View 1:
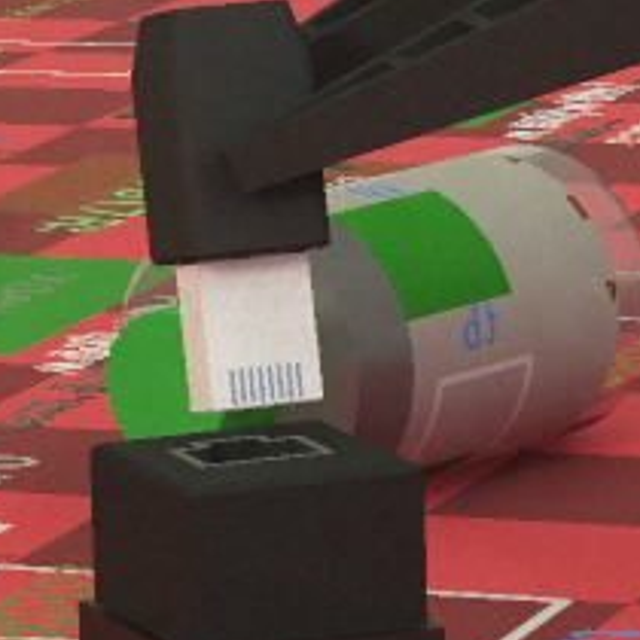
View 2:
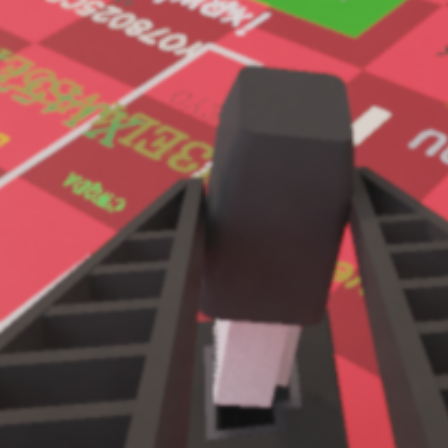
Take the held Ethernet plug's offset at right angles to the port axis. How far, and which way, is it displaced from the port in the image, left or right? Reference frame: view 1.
1 mm right

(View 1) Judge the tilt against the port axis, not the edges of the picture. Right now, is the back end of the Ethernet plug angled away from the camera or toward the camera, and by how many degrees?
Away from the camera, 11 degrees

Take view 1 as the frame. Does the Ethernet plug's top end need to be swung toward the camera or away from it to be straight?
The top end needs to be swung toward the camera.

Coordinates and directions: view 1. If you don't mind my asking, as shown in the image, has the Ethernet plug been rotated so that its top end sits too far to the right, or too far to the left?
Its top end sits 5° too far to the left.
